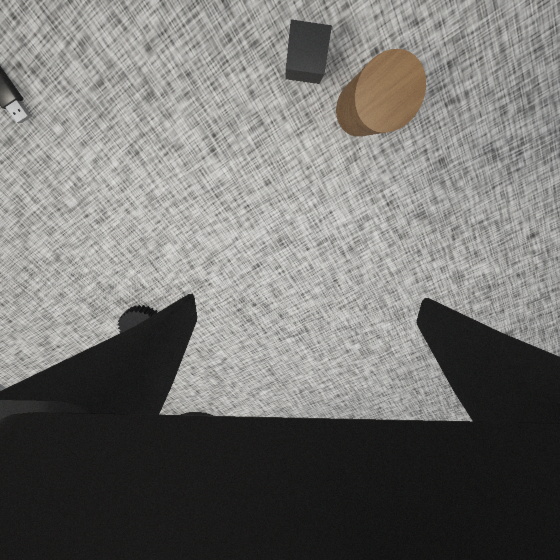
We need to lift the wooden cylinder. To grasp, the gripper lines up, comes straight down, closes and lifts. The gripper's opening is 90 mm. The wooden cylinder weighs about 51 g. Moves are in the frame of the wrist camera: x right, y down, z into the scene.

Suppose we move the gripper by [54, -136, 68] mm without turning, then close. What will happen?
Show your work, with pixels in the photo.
Open fingertips: [310, 89] and [448, 90]
Their height above the table: 42 mm
Way in: clear.
The fingers overlap it by 24 mm from their tips.
Width at the pads: 40 mm
Once gripped, the pads press on it head-on.
Weight: about 51 g
Center of mass: [373, 101], 5 mm horizontally from the middle of where it's gripped
The pads can hold that.
Answer: It's held firmly, and lifts cleanly.

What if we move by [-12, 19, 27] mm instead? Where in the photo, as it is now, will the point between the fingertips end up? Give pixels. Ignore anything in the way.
[278, 341]

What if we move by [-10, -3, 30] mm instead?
[281, 296]
